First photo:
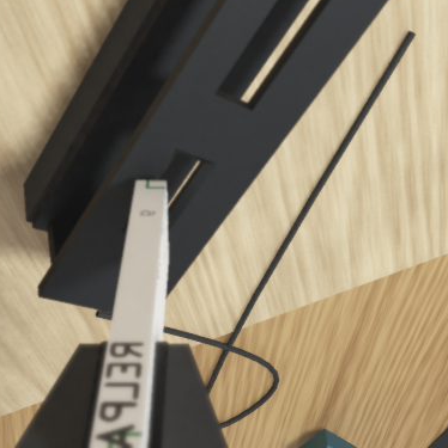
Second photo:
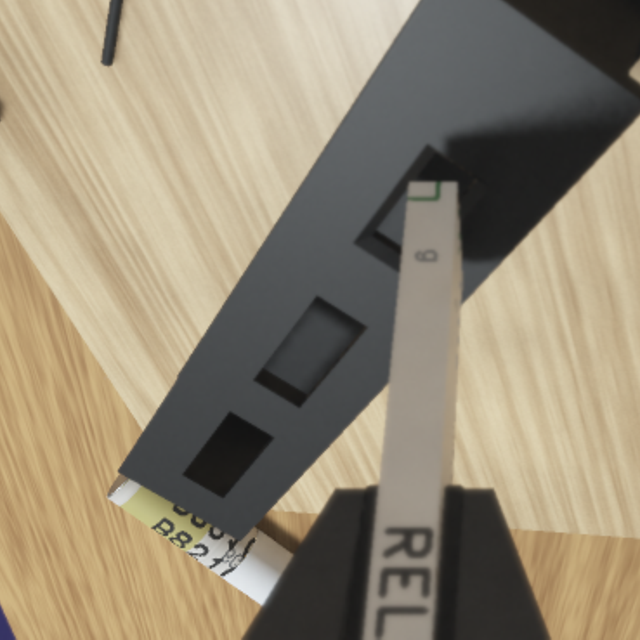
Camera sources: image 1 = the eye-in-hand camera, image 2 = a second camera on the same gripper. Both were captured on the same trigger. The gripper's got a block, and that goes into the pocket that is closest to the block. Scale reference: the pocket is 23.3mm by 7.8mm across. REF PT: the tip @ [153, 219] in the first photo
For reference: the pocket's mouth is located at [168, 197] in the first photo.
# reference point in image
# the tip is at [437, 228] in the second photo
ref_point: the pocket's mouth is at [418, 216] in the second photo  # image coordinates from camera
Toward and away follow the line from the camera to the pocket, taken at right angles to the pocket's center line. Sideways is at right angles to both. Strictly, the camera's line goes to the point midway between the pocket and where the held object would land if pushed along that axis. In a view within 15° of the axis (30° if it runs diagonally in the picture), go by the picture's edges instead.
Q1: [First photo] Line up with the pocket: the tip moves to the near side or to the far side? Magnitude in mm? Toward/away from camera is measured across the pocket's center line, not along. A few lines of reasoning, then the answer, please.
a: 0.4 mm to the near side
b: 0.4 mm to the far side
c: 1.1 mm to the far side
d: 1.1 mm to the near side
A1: The first photo: tip at [153, 219], pocket at [168, 197]
The second photo: tip at [437, 228], pocket at [418, 216]
Let g be the gap along the axis, d the offset away from the first photo's camera, and s the offset to the right in the first photo
s ≈ -5.1 mm
In the first photo it looks 3.7 mm out along the axis: 0.66 g + 0.75 d + 0.02 s = 3.7
In the second photo it looks 0.3 mm out along the axis: 0.68 g - 0.59 d + 0.42 s = 0.3
Solving: g = 4.5 mm, d = 1.1 mm
Final answer: d
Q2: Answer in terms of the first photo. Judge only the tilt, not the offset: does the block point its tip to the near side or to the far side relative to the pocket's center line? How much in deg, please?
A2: 12 degrees to the far side
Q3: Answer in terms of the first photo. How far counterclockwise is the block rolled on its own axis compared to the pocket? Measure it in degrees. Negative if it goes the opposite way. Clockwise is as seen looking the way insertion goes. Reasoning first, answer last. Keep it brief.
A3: Across its tip, its midline runs from [142, 219] to [163, 219]
Matched to the pocket, that would run from [143, 214] to [162, 223]
So it's rolled about 31° counterclockwise
Final answer: 31
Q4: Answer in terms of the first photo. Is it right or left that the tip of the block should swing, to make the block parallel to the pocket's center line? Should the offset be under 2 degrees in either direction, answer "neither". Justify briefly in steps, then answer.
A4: Tip at [153, 219]
50 mm back along its center line: [135, 372]
If it were straight, that would be at [204, 394]
The difference has a component of 58.0 px left
At about 5.55 px/mm, that's 58.0 / 5.55 = 10.5 mm
Its rear end leans asin(10.5 / 50) = 12° that way, so its tip points right
Final answer: Left
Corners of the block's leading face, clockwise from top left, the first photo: [140, 182], [162, 182], [164, 253], [143, 253]
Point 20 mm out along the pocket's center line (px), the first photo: [186, 253]
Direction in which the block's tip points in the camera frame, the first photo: [-0.01, -0.47, 0.88]
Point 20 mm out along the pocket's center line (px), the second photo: [375, 298]
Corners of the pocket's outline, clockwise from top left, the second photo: [432, 158], [474, 186], [406, 268], [367, 243]
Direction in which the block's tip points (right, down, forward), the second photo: [0.00, -0.75, 0.67]
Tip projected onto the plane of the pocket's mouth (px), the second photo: [446, 210]
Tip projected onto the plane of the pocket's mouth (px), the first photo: [149, 207]
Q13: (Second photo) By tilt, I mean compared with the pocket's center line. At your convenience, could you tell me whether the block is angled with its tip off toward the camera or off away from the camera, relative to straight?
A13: Toward
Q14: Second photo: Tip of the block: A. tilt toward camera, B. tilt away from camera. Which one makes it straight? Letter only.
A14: B
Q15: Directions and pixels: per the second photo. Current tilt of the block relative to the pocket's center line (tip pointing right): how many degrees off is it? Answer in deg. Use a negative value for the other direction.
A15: -17
